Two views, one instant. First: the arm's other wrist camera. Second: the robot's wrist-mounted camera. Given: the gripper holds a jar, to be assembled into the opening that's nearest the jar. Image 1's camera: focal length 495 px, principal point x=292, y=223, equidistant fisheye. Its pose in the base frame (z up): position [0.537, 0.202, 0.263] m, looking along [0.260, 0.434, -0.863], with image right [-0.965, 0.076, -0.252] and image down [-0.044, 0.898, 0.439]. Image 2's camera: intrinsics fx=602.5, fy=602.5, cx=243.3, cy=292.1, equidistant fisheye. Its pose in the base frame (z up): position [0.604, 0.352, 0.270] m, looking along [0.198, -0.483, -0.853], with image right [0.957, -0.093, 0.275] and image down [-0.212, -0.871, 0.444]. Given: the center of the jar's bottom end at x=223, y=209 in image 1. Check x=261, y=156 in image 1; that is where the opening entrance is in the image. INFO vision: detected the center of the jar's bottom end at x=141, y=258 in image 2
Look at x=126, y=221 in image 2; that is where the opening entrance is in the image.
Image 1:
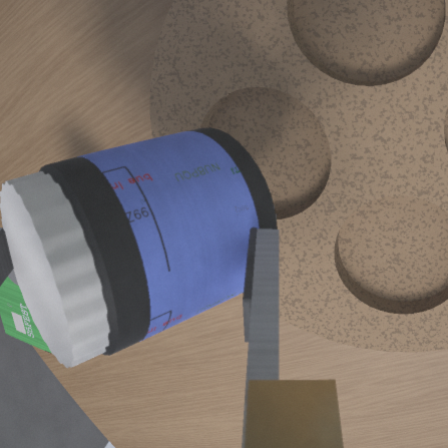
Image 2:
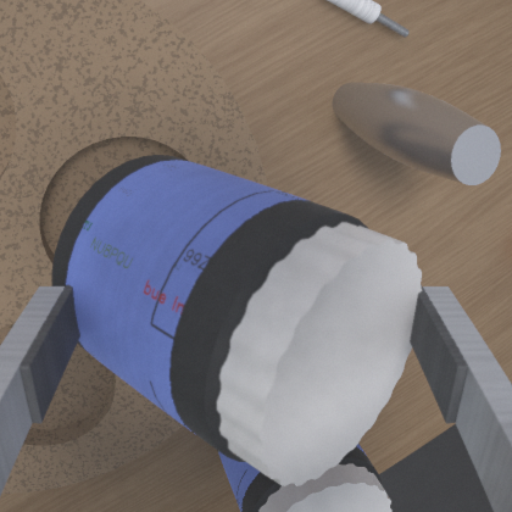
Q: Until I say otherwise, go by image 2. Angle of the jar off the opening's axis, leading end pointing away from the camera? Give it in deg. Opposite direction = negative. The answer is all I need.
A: -9
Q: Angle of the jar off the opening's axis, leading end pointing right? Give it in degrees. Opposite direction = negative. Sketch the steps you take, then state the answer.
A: Leading end at x=141, y=258
50 mm back along its center line: x=262, y=321
If it were straight, that would be at x=168, y=343
The difference has a component of 99.2 px right
At about 4.15 px/mm, that's 99.2 / 4.15 = 23.9 mm
Its rear end leans asin(23.9 / 50) = 29° that way, so its leading end points left
Answer: -29
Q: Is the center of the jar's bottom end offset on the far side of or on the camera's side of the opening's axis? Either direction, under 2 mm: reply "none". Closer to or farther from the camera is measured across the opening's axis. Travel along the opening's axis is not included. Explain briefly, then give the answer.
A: Image 2: leading end at x=141, y=258, opening at x=126, y=221
Image 1: leading end at x=223, y=209, opening at x=261, y=156
Let g be the gap along the axis, d the offset away from image 2's camera, and s the offset to the right in image 2
s ≈ 1.3 mm
In image 2 it looks 11.9 mm out along the axis: 0.35 g + 0.94 d - 0.01 s = 11.9
In image 1 it looks 25.0 mm out along the axis: 0.44 g - 0.55 d + 0.71 s = 25.0
Solving: g = 48.2 mm, d = -5.3 mm
Answer: camera's side
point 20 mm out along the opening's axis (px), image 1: x=247, y=171
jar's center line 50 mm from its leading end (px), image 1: x=107, y=249
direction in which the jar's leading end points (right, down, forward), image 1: [0.70, -0.28, 0.66]
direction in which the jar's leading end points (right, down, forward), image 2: [-0.71, -0.36, 0.60]
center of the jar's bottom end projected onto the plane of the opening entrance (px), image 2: x=125, y=208
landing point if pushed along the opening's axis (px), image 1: x=261, y=167
